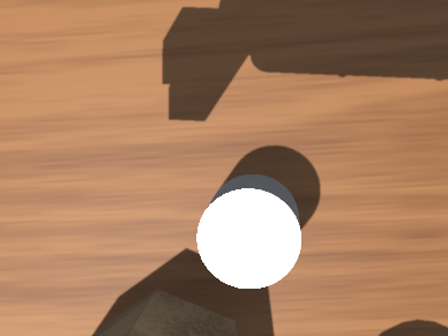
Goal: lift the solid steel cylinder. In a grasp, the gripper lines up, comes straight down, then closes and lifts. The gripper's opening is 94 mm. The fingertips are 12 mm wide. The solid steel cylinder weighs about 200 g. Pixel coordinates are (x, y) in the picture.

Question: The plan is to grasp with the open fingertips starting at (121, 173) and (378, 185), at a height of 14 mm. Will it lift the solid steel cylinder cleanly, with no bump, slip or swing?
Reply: No
